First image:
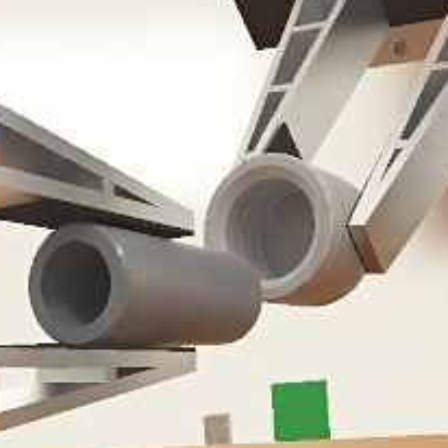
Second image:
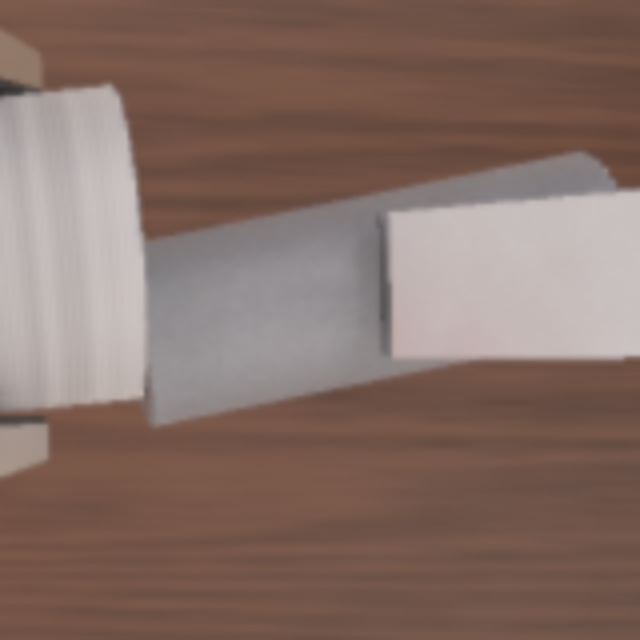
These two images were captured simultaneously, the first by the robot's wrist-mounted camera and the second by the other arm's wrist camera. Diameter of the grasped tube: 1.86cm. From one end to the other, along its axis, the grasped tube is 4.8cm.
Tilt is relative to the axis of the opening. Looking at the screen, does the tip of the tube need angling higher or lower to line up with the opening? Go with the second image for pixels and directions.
Higher
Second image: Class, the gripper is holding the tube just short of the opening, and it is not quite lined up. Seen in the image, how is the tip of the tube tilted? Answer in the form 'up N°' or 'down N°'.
down 5.7°
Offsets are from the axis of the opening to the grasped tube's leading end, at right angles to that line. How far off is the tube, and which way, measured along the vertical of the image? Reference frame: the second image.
9.1 mm toward the bottom
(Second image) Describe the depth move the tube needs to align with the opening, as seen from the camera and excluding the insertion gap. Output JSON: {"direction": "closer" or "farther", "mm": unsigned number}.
{"direction": "closer", "mm": 13.5}
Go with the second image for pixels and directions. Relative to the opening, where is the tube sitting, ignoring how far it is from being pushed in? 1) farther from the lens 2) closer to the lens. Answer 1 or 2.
1
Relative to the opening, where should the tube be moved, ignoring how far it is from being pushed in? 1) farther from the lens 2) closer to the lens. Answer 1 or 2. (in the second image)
2
